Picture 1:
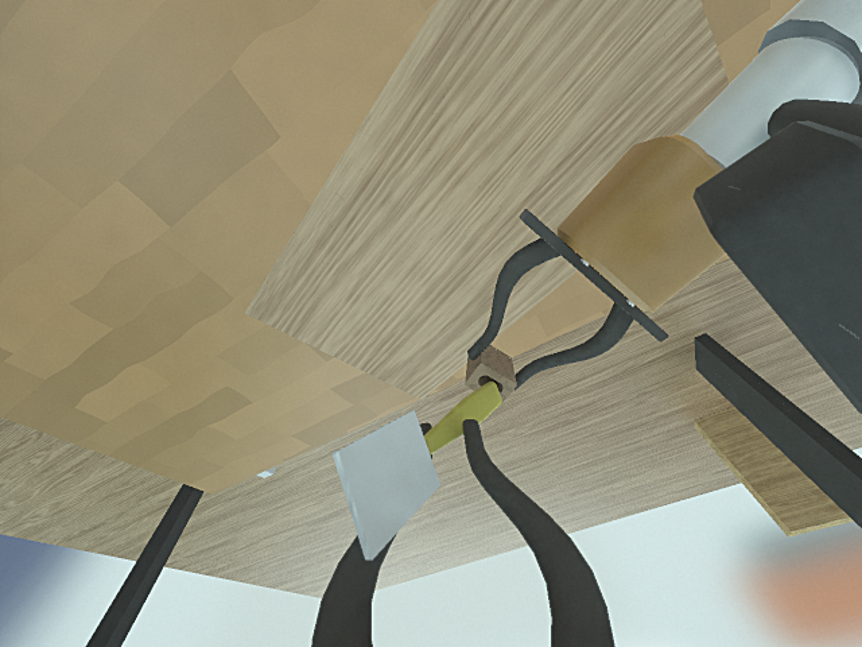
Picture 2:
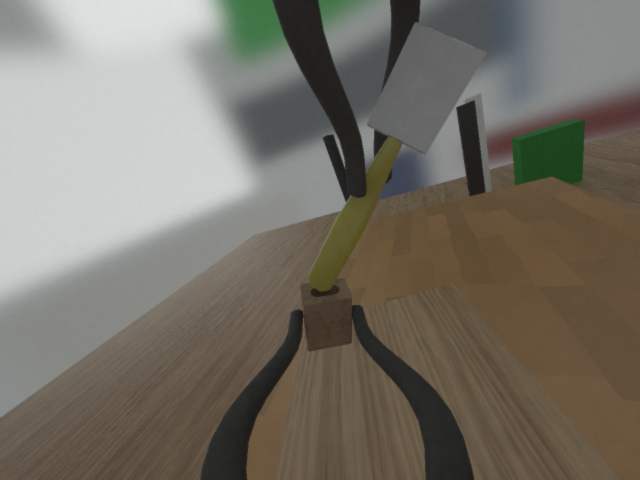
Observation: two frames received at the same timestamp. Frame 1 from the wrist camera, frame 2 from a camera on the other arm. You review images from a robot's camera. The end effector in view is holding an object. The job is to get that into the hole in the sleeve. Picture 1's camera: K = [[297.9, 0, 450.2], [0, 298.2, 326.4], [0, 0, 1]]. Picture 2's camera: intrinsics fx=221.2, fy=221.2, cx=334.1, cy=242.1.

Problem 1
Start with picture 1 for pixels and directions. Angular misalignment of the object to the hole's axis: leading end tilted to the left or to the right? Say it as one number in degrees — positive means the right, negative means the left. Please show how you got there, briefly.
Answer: Leading end at x=495, y=392
50 mm back along its center line: x=465, y=415
If it were straight, that would be at x=499, y=447
The difference has a component of 32.1 px to the left
At about 1.96 px/mm, that's 32.1 / 1.96 = 16.4 mm
Its tail end leans asin(16.4 / 50) = 19° that way, so its leading end points to the right
Final answer: +19
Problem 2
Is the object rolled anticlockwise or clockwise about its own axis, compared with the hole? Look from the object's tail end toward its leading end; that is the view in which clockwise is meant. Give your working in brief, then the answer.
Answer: Across its leading end, its midline runs from x=493, y=385 to x=498, y=399
Matched to the hole, that would run from x=490, y=387 to x=501, y=397
So it's rolled about 30° clockwise
Final answer: clockwise
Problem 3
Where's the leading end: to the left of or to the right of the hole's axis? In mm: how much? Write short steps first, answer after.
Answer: Leading end at x=495, y=392, hole at x=490, y=384
Gap along the axis ≈ 2.9 mm
Pushed straight in, it lands at x=495, y=389
Its miss has a component of 4.8 px to the right
Scale that way ≈ 1.5 px/mm
Offset = 4.8 / 1.5 = 3.2 mm
Final answer: 3.2 mm right
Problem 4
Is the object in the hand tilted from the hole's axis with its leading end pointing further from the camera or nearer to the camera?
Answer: further
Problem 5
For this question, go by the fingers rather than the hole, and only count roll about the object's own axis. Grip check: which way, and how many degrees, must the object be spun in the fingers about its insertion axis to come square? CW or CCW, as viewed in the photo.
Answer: CW 19°
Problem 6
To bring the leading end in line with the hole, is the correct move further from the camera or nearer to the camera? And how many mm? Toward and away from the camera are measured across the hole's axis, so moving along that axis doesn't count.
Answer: 3.8 mm nearer
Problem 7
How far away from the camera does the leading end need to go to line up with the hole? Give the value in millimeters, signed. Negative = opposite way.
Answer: -3.8
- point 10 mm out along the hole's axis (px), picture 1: x=490, y=393
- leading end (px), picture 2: x=316, y=286
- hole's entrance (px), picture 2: x=325, y=290
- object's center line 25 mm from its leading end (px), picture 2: x=334, y=253
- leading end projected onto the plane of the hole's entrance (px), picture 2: x=317, y=290
